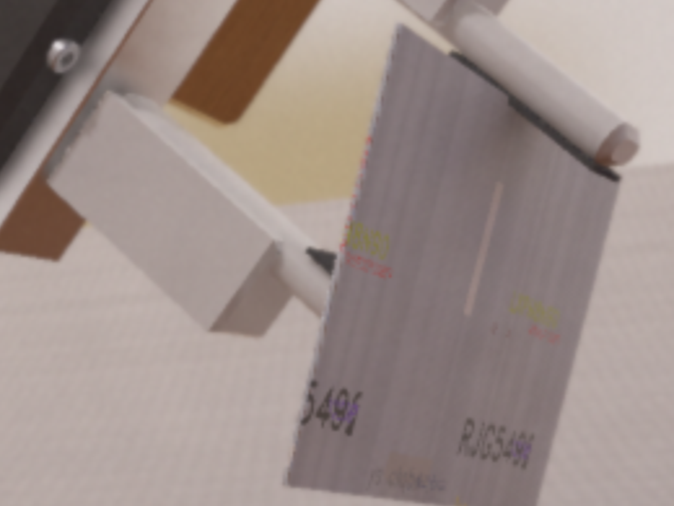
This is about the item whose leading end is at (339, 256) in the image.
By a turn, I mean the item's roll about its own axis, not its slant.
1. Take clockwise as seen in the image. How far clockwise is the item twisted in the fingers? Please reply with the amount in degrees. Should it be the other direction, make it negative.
-26.7
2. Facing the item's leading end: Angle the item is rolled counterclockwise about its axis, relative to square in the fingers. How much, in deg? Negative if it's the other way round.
+26.7
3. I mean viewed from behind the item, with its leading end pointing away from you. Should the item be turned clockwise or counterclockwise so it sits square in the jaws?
Counterclockwise
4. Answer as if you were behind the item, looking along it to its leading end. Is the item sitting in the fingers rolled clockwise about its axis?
Yes
